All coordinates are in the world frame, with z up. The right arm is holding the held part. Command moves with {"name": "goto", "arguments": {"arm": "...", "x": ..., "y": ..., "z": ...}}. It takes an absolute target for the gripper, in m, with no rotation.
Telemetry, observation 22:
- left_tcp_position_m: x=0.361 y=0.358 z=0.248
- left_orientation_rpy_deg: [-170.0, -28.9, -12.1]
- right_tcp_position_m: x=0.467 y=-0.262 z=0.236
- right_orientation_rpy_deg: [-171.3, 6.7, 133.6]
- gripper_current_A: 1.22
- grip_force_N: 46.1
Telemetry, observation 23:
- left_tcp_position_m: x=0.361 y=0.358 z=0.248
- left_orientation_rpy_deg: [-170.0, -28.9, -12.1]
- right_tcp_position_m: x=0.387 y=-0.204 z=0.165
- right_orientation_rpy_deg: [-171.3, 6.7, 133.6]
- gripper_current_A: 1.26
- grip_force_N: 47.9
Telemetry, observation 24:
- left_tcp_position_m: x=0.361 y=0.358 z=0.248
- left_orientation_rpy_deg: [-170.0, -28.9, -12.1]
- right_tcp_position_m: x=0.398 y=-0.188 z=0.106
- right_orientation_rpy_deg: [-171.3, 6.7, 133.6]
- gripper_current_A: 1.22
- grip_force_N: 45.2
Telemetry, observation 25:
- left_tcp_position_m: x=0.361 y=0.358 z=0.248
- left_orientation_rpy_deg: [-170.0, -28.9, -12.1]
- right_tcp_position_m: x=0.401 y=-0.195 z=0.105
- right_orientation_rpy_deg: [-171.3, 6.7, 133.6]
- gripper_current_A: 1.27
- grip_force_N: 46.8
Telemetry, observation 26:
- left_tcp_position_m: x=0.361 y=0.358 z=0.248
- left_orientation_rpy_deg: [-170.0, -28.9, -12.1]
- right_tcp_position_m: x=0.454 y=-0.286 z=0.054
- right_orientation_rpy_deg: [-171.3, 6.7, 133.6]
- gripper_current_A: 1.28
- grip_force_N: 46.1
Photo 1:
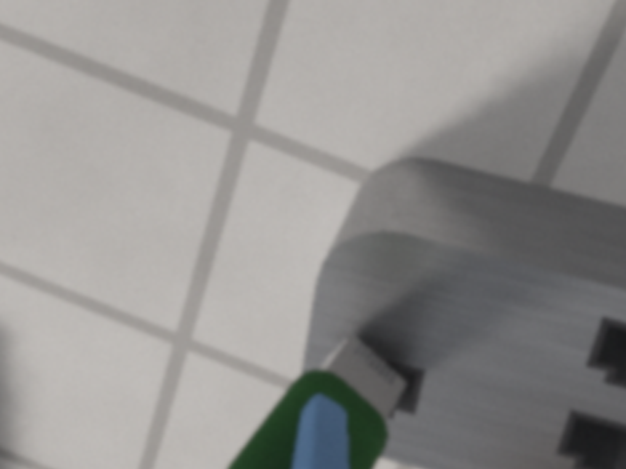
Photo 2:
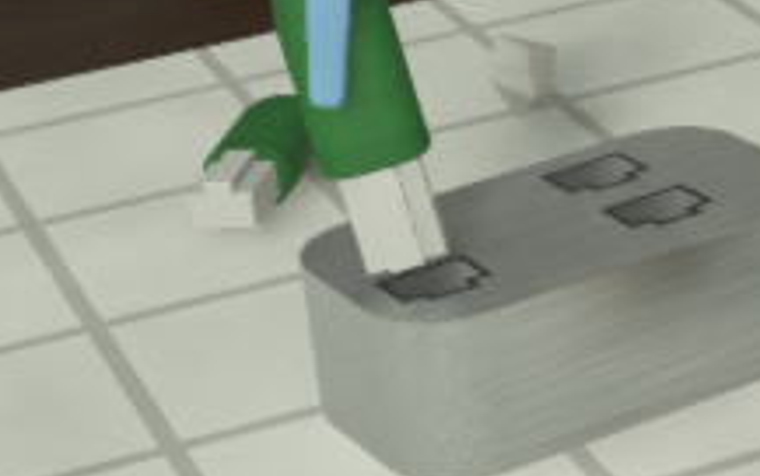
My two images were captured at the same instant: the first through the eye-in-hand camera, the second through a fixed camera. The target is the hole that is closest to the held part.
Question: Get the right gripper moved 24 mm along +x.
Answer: {"name": "goto", "arguments": {"arm": "right", "x": 0.478, "y": -0.286, "z": 0.054}}

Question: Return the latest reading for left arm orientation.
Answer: [-170.0, -28.9, -12.1]
